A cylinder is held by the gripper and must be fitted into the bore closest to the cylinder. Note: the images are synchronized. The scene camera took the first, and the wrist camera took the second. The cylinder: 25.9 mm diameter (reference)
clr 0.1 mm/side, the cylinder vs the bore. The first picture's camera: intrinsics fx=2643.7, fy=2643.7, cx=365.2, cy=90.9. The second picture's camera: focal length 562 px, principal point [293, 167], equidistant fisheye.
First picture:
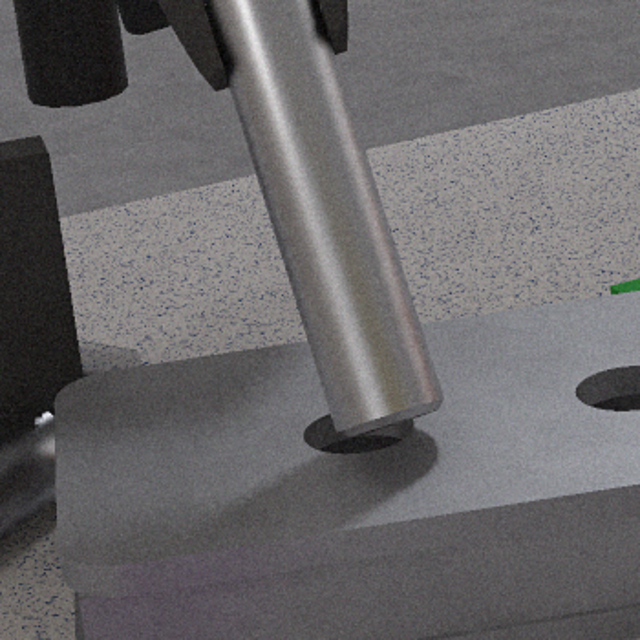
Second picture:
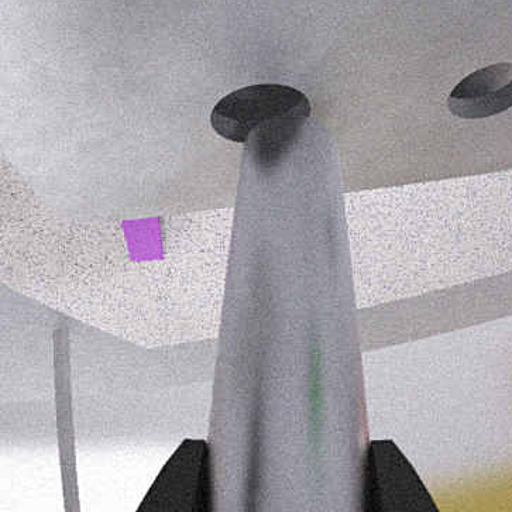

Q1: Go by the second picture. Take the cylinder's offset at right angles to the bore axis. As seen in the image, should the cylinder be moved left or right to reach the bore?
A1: Left
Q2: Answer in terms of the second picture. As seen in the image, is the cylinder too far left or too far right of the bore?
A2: Too far right
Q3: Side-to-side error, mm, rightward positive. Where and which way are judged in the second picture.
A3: 6 mm
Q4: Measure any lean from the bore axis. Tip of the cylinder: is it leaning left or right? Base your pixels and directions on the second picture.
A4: Right.
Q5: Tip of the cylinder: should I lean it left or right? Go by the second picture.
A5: Left.
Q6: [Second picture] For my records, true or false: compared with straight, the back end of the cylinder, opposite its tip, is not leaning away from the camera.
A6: True
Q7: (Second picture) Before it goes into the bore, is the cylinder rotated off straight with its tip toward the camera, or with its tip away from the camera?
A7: It's rotated with its tip away from the camera.
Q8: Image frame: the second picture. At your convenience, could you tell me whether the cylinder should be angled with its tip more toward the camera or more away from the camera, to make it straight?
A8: Toward
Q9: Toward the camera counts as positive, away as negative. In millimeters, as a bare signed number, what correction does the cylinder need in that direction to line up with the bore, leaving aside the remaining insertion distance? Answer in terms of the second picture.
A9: 12
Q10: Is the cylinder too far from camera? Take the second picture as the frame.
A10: Yes
